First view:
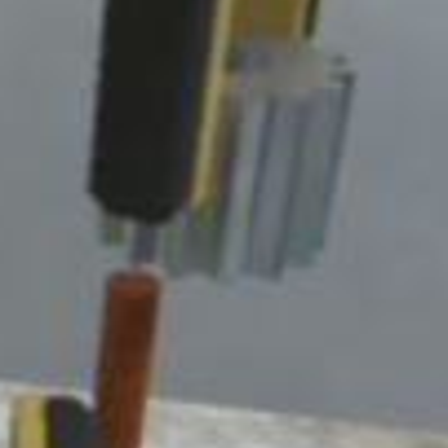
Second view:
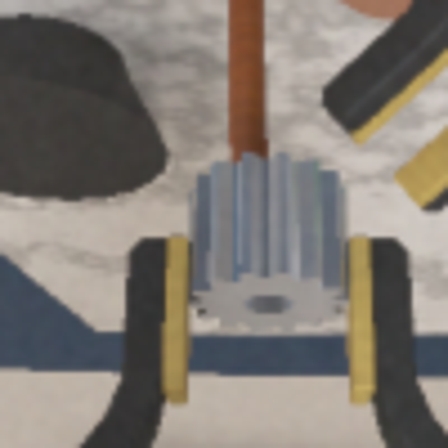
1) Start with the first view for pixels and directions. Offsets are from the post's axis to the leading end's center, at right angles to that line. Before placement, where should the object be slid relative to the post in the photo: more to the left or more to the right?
It should be slid more to the left.

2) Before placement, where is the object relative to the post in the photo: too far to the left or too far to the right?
It's too far to the right.

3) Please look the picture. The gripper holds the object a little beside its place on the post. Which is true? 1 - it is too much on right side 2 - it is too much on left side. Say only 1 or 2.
1

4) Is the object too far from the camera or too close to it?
Too close to the camera, by 4.4 mm.

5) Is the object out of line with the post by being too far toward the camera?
Yes
